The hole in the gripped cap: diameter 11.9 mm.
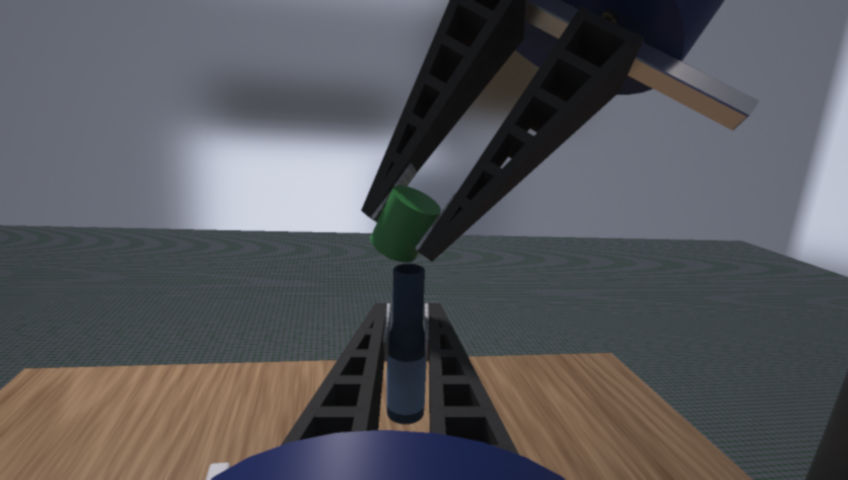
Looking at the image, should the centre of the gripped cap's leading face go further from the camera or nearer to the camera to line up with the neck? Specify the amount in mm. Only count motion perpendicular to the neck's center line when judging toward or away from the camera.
7 mm nearer
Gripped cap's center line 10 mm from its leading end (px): [405, 222]
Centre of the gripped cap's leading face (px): [393, 247]
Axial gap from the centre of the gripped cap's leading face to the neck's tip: 5 mm
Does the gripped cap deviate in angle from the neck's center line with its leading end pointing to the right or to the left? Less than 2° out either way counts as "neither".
Left
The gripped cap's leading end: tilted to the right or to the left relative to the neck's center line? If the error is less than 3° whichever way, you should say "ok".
Left
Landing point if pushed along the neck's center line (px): [393, 261]
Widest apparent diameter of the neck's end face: 32 px
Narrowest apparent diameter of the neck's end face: 12 px
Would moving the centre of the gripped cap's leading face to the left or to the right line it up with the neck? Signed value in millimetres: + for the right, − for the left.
5
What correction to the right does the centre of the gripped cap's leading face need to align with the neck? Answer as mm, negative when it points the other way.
5
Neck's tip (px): [409, 269]
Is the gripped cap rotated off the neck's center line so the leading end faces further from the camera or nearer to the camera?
Further
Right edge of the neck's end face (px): [425, 269]
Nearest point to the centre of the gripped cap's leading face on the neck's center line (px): [409, 255]
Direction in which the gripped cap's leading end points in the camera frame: [-0.43, 0.80, 0.42]
